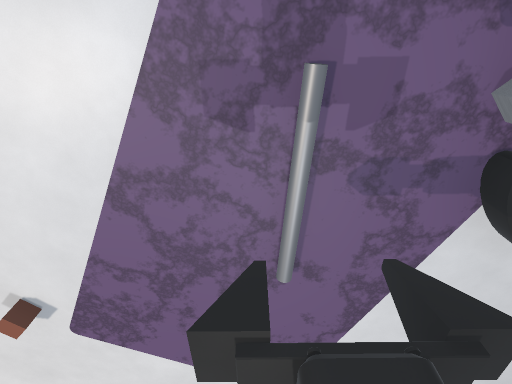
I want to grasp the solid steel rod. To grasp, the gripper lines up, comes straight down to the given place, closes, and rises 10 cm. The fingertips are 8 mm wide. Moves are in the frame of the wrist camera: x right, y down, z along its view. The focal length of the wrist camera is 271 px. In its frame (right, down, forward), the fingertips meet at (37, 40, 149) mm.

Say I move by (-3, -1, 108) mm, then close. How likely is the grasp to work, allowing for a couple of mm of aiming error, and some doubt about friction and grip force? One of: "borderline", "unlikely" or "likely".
borderline

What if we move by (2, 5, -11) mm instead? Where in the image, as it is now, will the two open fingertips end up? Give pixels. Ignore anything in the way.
(270, 281) and (396, 279)

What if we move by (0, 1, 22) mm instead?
(264, 256) and (366, 255)
